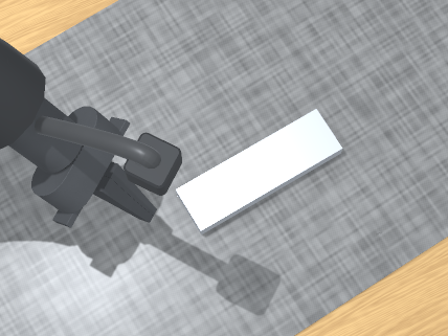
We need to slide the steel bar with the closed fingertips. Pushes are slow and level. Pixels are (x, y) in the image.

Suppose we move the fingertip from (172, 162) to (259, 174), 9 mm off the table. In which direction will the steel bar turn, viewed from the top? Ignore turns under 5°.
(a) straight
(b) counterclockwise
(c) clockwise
b
